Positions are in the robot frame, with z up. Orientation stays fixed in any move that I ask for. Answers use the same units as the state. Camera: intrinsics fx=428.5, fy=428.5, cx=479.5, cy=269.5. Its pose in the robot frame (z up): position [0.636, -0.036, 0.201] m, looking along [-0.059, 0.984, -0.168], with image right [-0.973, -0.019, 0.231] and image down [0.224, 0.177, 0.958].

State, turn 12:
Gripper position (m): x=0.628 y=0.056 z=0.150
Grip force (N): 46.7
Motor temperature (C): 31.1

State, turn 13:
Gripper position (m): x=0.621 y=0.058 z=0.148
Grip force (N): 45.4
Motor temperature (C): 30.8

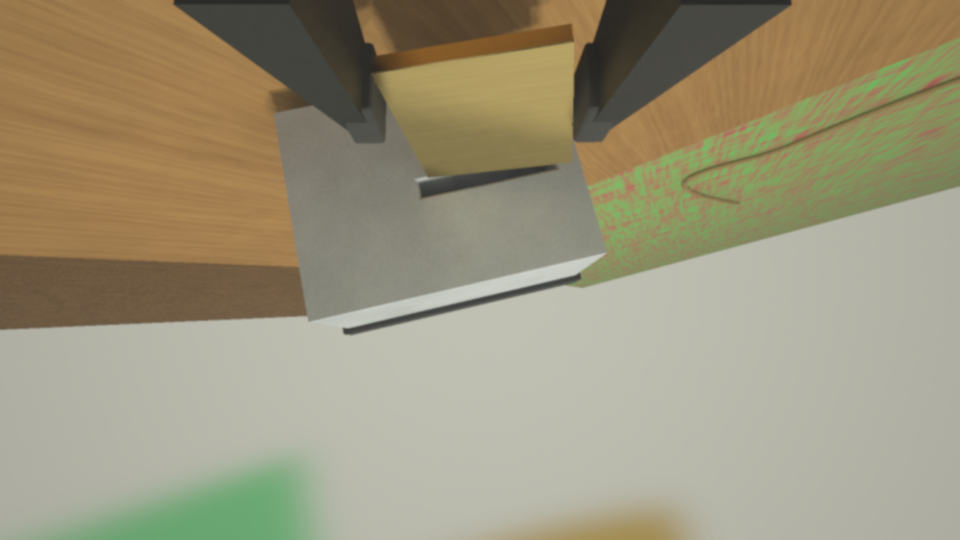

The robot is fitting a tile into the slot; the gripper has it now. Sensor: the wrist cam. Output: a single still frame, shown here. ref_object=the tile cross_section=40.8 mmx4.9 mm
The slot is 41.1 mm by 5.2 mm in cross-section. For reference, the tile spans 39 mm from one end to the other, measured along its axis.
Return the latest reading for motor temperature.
30.8 C
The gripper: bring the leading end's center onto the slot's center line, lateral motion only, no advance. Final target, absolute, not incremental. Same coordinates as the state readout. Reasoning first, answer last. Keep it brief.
Now at x=0.621 y=0.058 z=0.148
Move by x=0.003 y=0.000 z=0.000
x: 0.621 + 0.003 = 0.624
y: 0.058 + 0.000 = 0.058
z: 0.148 + 0.000 = 0.148
Answer: x=0.624 y=0.058 z=0.148
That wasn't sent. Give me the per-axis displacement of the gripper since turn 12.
x=-0.007 y=0.002 z=-0.002
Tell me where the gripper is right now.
x=0.621 y=0.058 z=0.148
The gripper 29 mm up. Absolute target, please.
x=0.621 y=0.058 z=0.177
